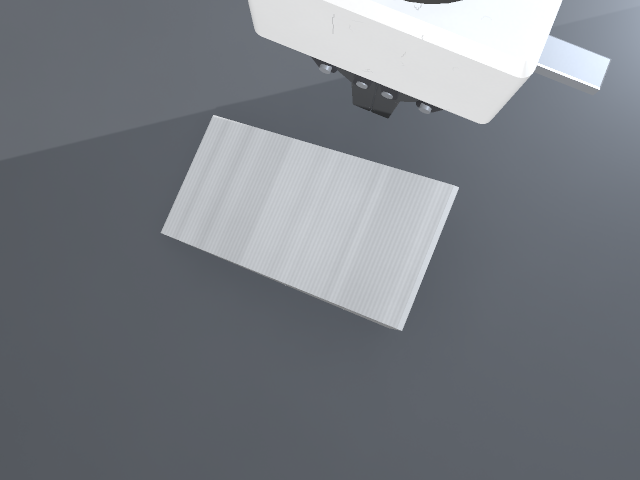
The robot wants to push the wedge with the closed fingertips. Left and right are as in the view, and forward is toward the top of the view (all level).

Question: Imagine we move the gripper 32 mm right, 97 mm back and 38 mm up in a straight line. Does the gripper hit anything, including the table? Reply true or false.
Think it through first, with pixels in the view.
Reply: Path of the gripper's tip: (379, 89) to (481, 316)
Height above the table: 12 mm to 49 mm
After 36 mm, a finger hits the wedge at (428, 178).
Answer: true
